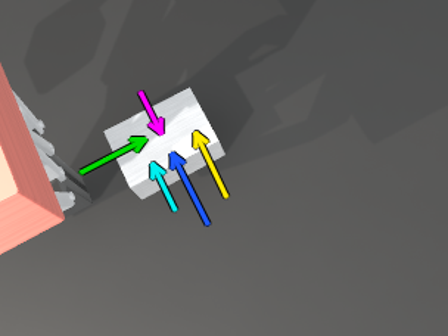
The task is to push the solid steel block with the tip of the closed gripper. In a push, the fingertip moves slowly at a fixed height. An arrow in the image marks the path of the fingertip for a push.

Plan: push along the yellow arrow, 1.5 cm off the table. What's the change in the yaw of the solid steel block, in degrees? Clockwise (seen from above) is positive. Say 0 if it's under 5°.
-29
